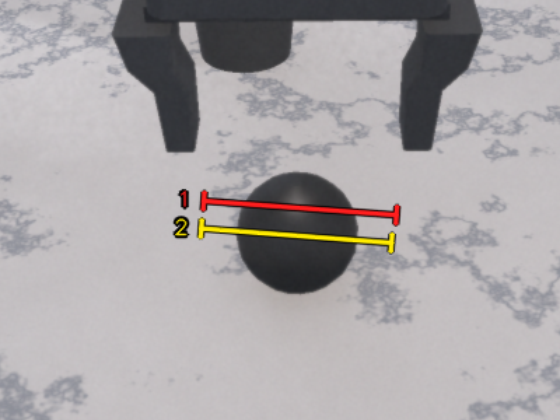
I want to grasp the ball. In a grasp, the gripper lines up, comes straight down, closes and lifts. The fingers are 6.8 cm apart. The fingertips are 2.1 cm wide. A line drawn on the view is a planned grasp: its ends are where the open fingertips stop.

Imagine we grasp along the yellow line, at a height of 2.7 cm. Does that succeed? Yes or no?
Yes
